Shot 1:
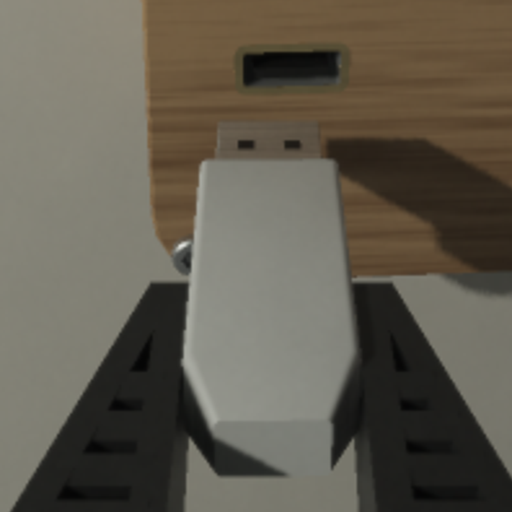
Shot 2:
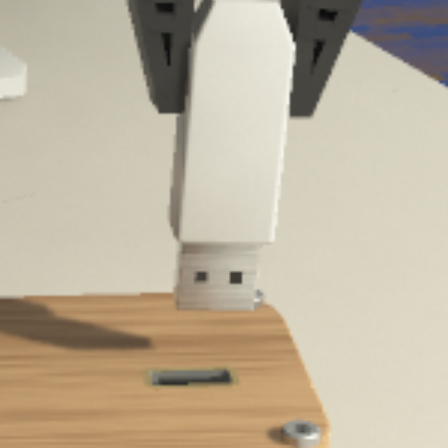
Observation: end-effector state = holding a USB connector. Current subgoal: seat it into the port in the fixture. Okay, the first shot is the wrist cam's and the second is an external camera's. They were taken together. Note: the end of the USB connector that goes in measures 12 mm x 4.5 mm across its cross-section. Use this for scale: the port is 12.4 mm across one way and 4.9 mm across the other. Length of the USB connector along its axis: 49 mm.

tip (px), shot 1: (268, 136)
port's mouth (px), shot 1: (292, 68)
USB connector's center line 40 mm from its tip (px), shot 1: (271, 373)
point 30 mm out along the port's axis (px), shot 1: (313, 206)
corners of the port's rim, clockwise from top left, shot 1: (243, 52), (341, 50), (340, 84), (243, 87)
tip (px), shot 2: (213, 305)
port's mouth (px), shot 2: (190, 377)
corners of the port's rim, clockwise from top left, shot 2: (149, 371), (228, 369), (233, 383), (152, 385)
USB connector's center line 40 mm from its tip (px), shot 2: (237, 54)
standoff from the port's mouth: 10.7 mm
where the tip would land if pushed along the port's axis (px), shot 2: (210, 367)
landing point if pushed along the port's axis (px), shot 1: (264, 92)
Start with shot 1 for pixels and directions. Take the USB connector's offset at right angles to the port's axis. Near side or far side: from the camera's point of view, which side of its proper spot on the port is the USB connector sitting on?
Far side
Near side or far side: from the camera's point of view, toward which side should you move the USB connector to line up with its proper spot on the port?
Near side
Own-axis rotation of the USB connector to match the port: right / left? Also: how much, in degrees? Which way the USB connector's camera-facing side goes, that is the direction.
0 deg
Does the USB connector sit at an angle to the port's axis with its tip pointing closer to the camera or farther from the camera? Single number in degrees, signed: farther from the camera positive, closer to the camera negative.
1
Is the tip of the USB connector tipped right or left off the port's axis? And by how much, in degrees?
right, 3 deg
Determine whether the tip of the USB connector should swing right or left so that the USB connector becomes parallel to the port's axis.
left
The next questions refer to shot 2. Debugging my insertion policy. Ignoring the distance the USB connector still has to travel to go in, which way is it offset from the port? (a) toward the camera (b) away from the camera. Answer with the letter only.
b
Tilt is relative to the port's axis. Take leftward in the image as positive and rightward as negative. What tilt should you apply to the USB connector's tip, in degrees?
-3°
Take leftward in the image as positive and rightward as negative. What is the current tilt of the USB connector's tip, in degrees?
3°
